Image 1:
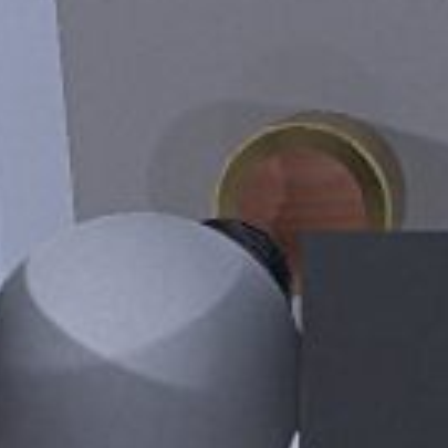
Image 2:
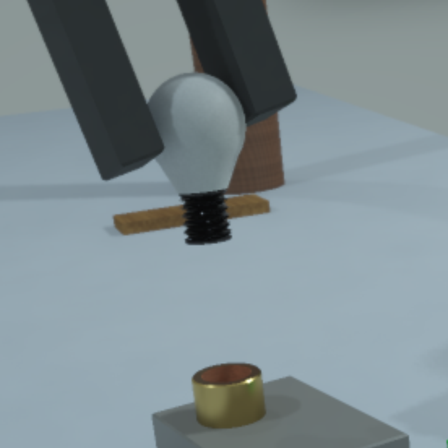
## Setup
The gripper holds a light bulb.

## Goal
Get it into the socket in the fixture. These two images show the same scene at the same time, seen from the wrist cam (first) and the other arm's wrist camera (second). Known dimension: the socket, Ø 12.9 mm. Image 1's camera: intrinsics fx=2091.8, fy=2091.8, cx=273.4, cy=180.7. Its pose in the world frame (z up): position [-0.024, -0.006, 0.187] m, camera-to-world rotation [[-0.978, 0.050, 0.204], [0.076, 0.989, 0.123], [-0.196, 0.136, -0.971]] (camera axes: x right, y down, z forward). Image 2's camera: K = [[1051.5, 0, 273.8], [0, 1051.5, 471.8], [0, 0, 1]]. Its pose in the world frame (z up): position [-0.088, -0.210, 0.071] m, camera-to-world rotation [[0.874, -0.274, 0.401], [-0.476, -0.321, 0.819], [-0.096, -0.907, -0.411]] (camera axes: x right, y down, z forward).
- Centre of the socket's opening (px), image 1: (301, 212)
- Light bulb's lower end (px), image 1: (227, 283)
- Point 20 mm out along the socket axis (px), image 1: (260, 246)
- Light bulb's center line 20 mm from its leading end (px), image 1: (163, 352)
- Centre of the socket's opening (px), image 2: (226, 373)
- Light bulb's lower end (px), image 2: (208, 241)
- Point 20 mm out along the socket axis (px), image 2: (216, 297)
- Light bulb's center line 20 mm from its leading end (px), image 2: (198, 155)
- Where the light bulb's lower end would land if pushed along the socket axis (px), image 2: (224, 372)
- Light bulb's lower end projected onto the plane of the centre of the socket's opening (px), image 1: (301, 221)

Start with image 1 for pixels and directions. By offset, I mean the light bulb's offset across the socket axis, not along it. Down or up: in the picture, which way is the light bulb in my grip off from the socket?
down

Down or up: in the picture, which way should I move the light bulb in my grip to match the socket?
up

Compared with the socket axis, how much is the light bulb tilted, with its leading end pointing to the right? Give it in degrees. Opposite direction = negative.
1.4

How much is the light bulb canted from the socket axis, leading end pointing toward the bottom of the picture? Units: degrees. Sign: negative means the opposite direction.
-4.4

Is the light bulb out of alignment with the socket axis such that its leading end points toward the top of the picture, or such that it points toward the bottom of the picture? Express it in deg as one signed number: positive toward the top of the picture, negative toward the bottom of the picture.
4.4
